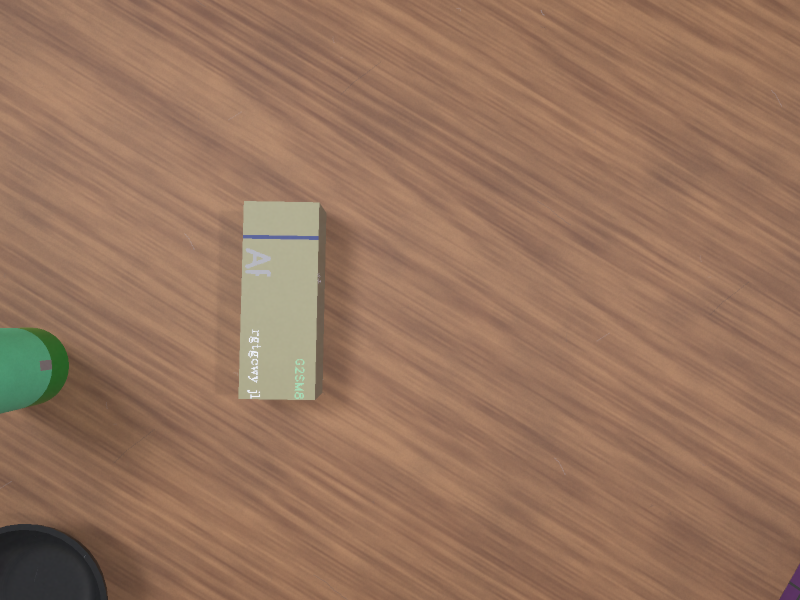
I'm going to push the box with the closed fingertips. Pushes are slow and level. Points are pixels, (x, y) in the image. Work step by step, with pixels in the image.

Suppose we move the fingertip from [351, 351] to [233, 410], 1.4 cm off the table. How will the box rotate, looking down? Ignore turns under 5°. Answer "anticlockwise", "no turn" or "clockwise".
Center of mass: [284, 300]
Looking along the push, its line passes 3.9 cm left of the center of mass.
Pushing on the left turns it clockwise.
Answer: clockwise
